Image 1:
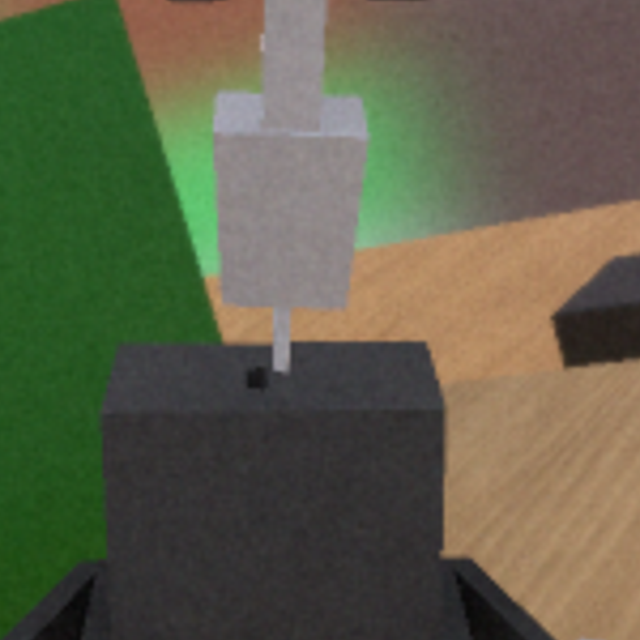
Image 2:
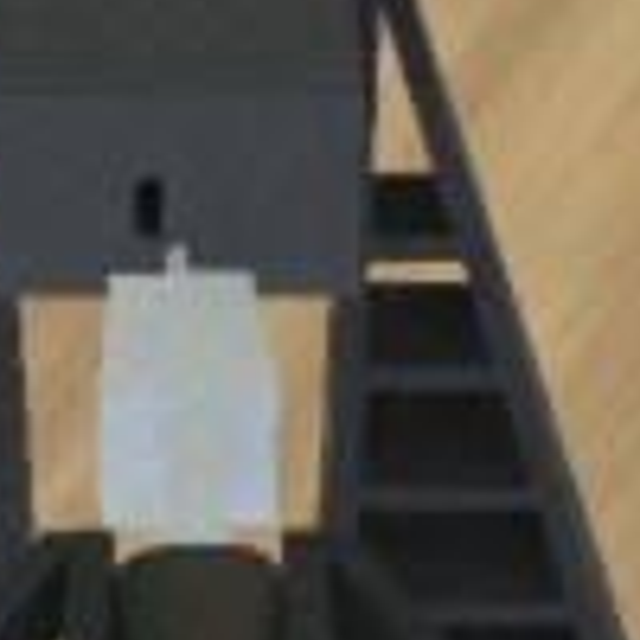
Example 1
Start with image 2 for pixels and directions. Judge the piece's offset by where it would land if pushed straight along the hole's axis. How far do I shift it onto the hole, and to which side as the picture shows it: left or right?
2.0 mm to the left

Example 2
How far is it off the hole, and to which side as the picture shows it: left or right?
2.0 mm to the right

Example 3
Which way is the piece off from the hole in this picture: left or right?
right

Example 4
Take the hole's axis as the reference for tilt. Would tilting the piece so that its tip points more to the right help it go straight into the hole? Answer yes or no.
yes

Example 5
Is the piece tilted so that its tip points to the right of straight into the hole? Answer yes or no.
no

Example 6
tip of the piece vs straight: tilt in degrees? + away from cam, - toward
-5°

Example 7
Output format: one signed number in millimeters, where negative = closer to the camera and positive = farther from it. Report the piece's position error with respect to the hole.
3.2

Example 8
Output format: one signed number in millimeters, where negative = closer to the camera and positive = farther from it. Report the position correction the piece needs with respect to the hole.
-3.2
